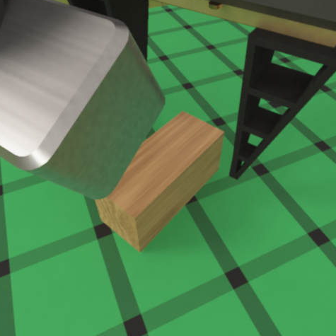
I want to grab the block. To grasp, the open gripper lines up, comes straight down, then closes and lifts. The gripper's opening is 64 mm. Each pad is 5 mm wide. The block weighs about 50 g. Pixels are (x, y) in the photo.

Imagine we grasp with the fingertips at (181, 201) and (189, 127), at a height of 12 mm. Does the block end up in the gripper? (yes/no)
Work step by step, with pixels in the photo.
Way in: a finger hits the block at (177, 177).
Answer: no
